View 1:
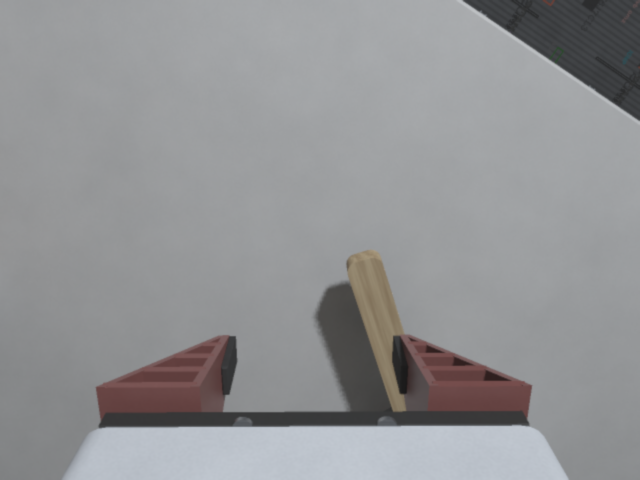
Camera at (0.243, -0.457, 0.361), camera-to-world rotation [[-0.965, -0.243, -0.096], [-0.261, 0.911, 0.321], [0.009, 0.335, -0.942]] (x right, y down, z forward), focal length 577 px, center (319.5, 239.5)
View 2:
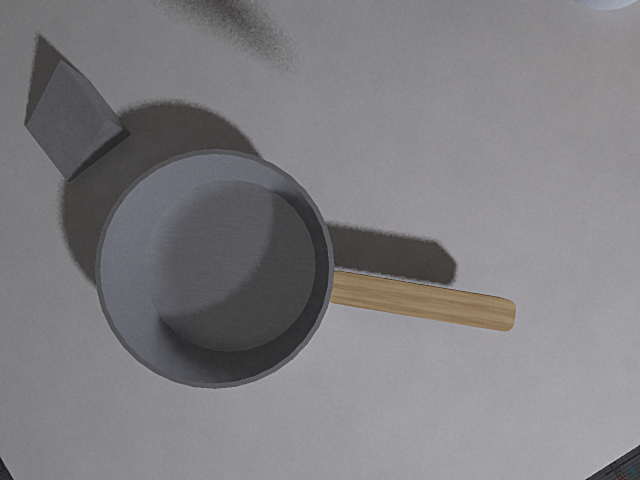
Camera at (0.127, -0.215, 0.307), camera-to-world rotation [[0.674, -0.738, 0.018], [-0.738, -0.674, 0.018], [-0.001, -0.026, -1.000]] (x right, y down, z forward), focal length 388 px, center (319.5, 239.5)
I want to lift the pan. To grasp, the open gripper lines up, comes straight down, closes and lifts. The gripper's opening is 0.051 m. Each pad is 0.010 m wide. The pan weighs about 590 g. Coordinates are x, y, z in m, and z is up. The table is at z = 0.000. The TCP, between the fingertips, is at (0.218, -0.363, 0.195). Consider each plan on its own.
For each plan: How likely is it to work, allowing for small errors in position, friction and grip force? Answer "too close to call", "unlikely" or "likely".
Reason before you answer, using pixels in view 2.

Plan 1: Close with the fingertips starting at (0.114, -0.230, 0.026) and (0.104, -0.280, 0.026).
Open fingertips: (323, 278) and (365, 335)
Their height above the table: 0.026 m
Way in: a finger hits the pan at (328, 276).
Answer: unlikely

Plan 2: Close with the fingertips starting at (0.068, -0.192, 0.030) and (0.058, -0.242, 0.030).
Open fingertips: (240, 290) and (283, 348)
Their height above the table: 0.030 m
Way in: a finger hits the pan at (289, 355).
Answer: unlikely
